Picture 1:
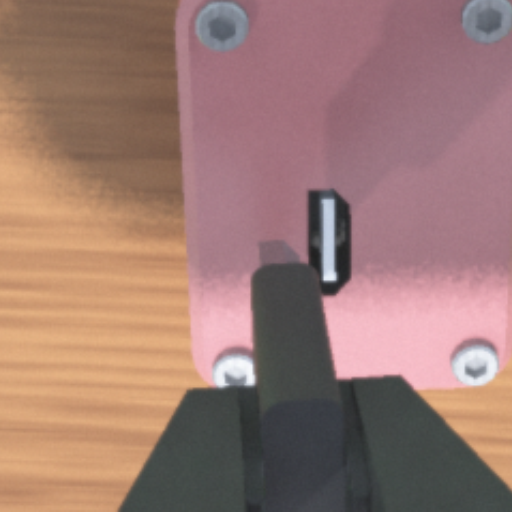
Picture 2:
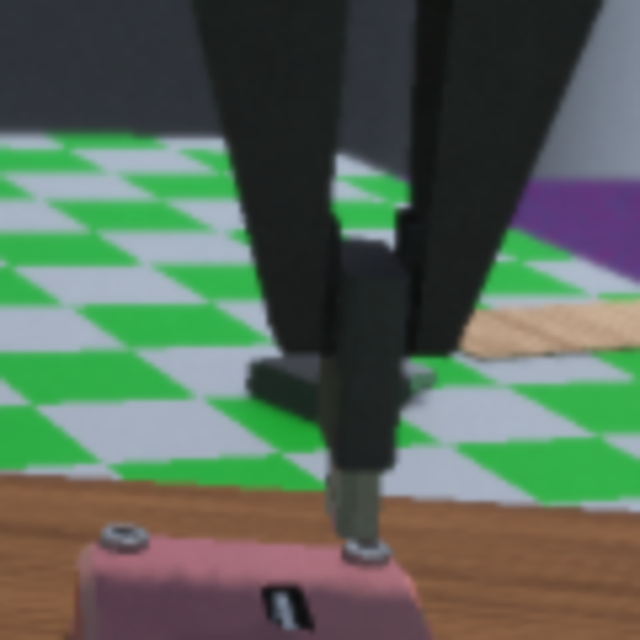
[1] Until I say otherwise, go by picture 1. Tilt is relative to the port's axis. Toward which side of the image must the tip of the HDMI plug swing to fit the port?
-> Right

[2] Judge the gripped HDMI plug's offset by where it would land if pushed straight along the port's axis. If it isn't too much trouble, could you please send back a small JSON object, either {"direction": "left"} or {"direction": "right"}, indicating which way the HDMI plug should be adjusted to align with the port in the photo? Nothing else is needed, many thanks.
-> {"direction": "right"}

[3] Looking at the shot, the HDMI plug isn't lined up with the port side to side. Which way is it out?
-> Left

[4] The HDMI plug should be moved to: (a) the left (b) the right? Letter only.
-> b
